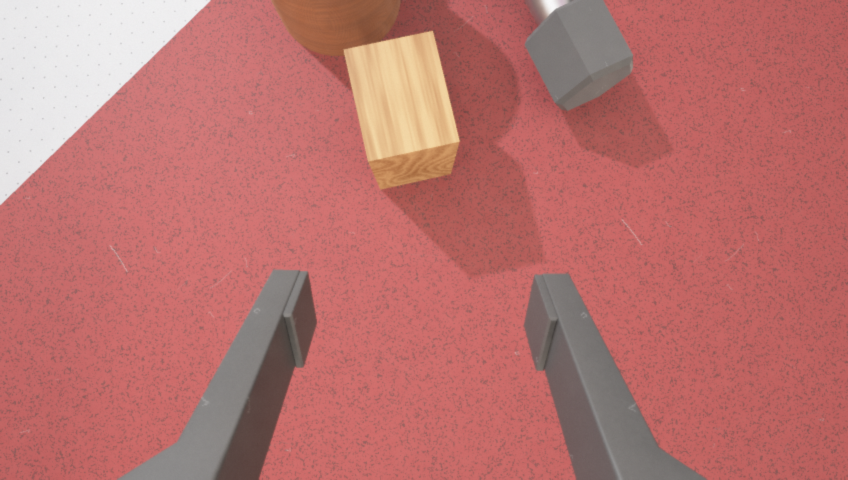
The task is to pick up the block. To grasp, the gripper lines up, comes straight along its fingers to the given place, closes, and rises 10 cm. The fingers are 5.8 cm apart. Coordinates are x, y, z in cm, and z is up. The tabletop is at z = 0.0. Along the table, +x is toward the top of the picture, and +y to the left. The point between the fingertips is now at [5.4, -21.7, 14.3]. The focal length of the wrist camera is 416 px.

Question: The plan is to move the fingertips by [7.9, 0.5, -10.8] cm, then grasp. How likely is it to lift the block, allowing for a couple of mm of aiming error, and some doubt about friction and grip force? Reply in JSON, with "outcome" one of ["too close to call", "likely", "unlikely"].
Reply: {"outcome": "likely"}
